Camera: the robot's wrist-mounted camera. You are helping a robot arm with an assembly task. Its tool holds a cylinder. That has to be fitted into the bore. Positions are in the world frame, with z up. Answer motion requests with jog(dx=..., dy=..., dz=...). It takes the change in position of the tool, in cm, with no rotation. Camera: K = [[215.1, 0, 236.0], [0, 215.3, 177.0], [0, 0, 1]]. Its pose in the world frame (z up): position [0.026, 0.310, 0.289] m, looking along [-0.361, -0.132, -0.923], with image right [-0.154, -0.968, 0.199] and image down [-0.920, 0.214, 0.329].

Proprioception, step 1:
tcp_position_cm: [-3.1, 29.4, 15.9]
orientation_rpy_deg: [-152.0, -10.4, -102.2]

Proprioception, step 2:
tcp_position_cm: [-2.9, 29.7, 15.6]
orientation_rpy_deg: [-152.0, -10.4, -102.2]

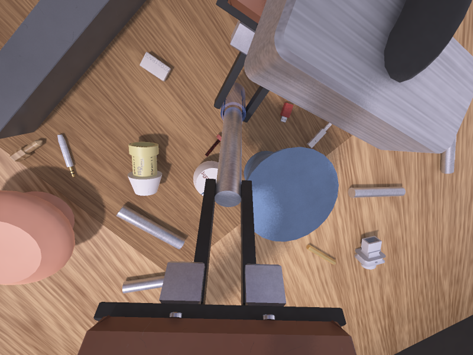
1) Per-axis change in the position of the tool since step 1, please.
[0.2, 0.3, -0.3]
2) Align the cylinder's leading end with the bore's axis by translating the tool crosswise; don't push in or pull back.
jog(dx=0.0, dy=0.0, dz=0.0)
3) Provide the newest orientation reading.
[-152.0, -10.4, -102.2]
